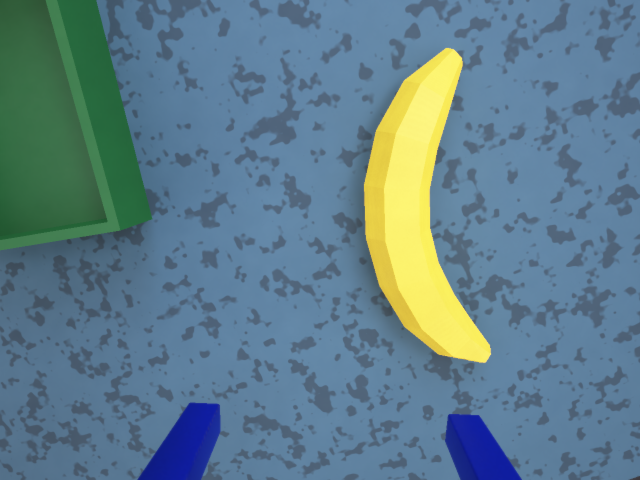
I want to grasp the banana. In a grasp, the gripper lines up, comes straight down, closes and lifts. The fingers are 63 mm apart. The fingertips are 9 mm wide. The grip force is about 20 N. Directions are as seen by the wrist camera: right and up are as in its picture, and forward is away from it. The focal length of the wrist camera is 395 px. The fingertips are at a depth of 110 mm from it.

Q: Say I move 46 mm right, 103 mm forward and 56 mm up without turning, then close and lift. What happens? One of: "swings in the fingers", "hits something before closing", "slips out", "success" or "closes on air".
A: success

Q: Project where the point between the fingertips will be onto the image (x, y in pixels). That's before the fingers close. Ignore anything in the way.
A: (411, 230)

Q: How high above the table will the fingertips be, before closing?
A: 12 mm
